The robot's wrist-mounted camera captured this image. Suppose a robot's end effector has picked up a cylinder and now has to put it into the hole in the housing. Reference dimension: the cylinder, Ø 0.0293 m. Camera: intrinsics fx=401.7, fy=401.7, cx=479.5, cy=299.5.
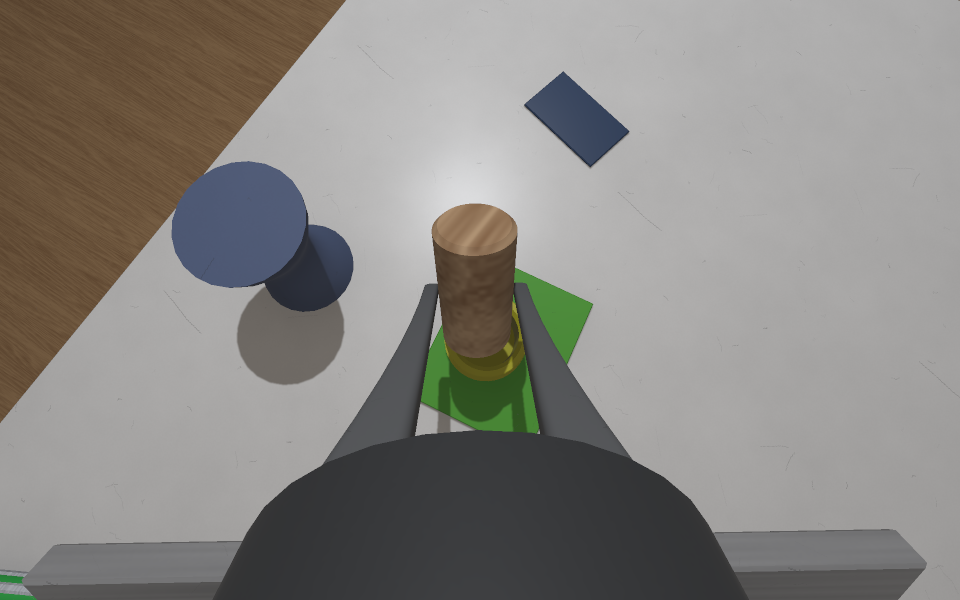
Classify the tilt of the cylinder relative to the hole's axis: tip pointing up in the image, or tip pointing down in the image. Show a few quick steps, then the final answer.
Tip at (476, 333)
50 mm back along its center line: (474, 241)
If it were straight, that would be at (476, 316)
The difference has a component of 81.1 px up in the image
At about 2.92 px/mm, that's 81.1 / 2.92 = 27.8 mm
Its top leans asin(27.8 / 50) = 34° that way, so its tip points down in the image
Answer: Down
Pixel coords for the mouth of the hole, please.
(487, 334)
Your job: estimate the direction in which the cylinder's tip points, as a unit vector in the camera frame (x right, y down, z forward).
[0.01, 0.70, 0.71]
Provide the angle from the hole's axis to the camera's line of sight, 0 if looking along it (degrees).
6 deg
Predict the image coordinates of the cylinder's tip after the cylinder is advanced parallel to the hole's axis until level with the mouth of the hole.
(476, 336)
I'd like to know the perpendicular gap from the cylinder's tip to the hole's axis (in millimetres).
4.8 mm
